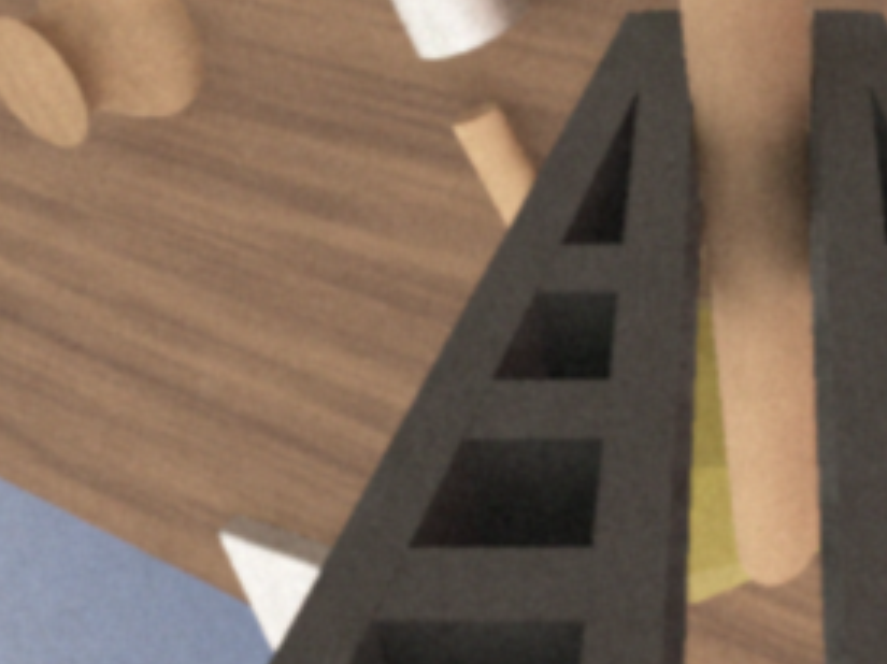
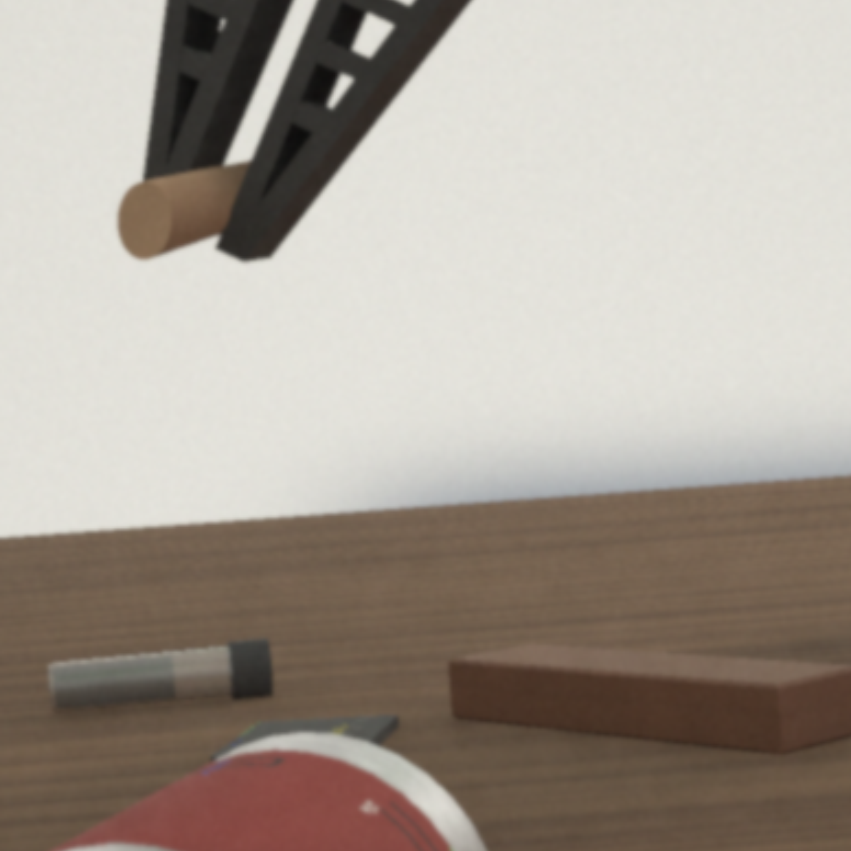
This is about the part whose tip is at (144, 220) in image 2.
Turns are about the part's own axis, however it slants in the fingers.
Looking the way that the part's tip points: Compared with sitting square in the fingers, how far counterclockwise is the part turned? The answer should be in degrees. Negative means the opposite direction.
-18

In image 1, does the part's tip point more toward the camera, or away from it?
Away
